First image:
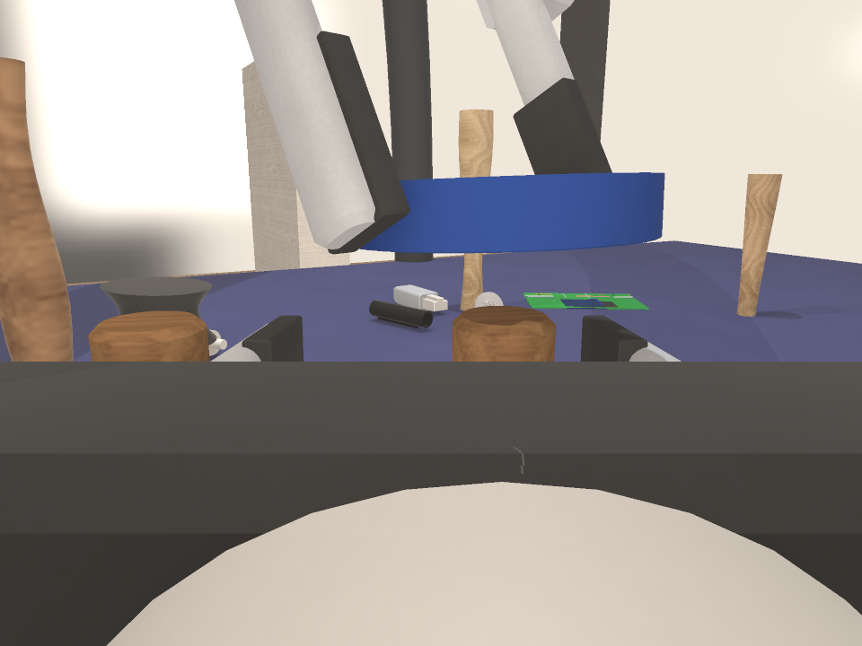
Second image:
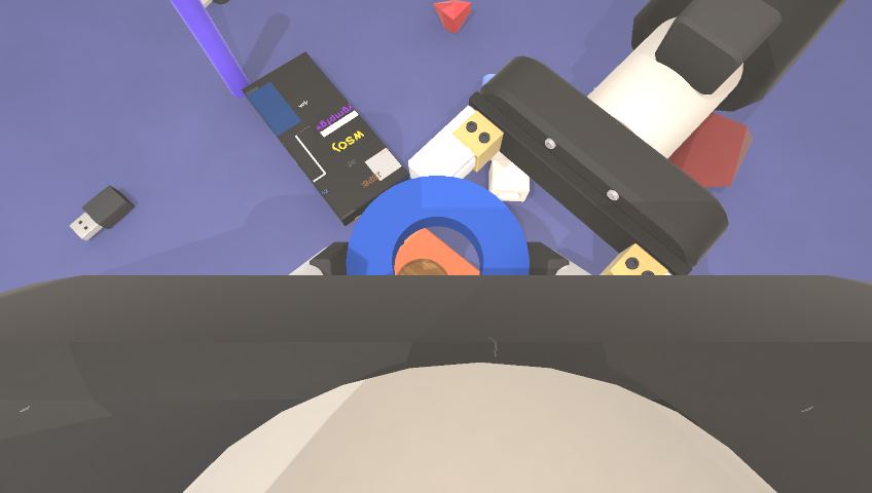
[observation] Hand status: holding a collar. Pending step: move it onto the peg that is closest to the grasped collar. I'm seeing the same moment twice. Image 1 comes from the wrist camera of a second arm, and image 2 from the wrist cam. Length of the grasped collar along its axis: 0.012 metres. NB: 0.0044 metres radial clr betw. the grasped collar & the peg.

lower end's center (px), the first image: (499, 238)
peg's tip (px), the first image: (504, 315)
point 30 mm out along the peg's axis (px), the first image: (508, 178)
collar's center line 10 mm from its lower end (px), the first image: (498, 189)
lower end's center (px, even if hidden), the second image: (437, 267)
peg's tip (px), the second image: (422, 284)
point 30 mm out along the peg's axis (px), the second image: (421, 265)
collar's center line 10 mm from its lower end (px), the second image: (437, 261)
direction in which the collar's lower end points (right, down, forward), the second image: [0.00, 0.25, 0.97]
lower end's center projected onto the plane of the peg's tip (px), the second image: (436, 278)
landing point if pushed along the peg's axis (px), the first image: (496, 321)
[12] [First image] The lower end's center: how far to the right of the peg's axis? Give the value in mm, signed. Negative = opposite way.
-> -1.6
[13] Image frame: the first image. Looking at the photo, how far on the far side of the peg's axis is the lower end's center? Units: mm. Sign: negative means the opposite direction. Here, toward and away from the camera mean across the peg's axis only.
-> -6.1
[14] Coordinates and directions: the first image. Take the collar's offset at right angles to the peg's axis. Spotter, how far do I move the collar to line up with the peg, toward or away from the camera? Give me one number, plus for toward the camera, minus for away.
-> -6.1 mm
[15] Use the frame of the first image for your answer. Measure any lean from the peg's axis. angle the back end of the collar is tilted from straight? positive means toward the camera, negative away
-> -2°
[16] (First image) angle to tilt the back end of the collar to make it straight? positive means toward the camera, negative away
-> +2°
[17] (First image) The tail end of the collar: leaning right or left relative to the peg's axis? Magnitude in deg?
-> left, 2°
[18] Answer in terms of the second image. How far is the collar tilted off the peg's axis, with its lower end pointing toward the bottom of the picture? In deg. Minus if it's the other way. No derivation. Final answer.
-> -3
